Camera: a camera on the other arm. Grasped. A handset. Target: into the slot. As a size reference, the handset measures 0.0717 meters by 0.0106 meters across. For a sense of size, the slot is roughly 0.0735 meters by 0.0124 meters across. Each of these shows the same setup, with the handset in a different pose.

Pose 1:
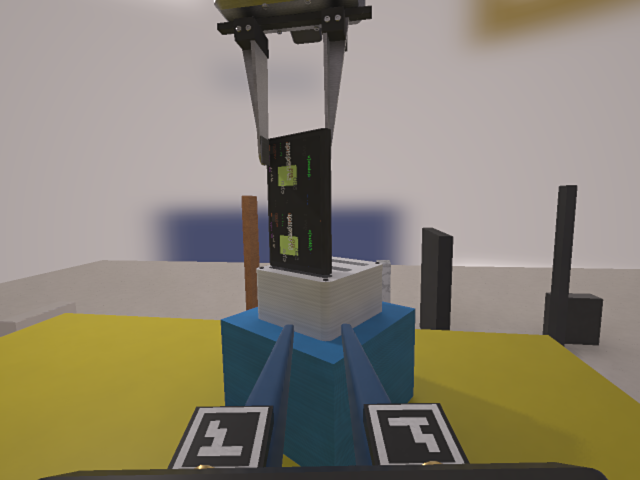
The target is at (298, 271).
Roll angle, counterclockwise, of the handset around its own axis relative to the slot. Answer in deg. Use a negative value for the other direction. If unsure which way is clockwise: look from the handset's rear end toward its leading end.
0
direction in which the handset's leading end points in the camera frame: [0.01, 0.99, 0.12]

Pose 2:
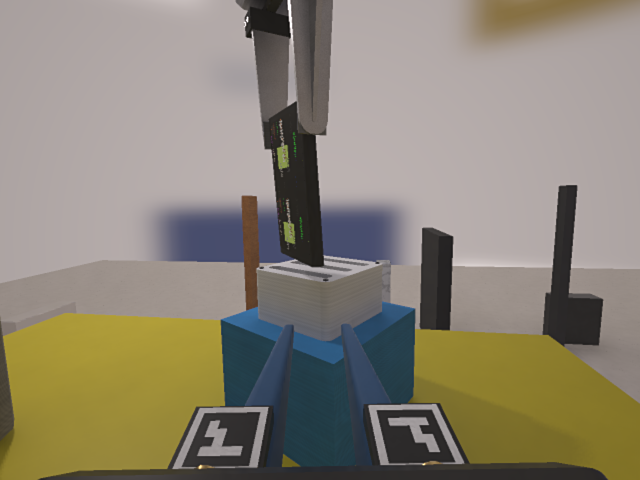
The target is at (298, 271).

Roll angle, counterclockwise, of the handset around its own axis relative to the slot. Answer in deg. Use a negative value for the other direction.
-23
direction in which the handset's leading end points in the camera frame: [0.07, 0.98, 0.18]

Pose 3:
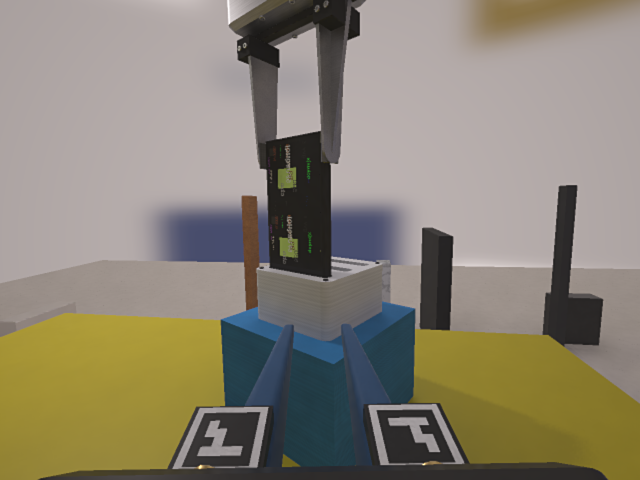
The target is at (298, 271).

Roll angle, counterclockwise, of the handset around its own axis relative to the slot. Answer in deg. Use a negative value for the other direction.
0
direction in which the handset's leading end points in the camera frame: [0.01, 0.99, 0.12]
